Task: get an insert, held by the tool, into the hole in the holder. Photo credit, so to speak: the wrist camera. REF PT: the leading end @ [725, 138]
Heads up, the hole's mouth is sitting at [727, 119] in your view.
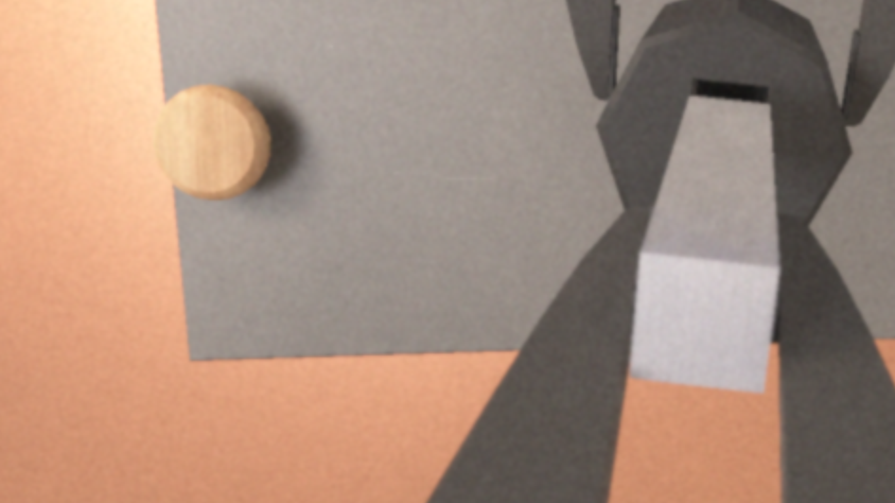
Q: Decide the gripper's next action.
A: It's lined up and straight, so guide it straight in.

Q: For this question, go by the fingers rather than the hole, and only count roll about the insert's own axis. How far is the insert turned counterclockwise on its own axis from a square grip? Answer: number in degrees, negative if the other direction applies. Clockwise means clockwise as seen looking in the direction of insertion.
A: -4.0

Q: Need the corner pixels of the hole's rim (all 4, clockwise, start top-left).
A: [693, 79], [769, 87], [760, 159], [686, 151]

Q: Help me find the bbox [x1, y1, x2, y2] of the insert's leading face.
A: [682, 96, 769, 180]

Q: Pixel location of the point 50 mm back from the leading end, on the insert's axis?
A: [717, 206]

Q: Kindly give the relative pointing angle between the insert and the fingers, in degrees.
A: 17.0°

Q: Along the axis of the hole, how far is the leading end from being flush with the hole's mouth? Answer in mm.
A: Can't tell exactly from nearly end-on: about 9 to 35 mm. A look from the side would help.

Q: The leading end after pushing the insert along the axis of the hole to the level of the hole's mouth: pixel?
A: [727, 119]

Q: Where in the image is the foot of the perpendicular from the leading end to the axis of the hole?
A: [725, 138]
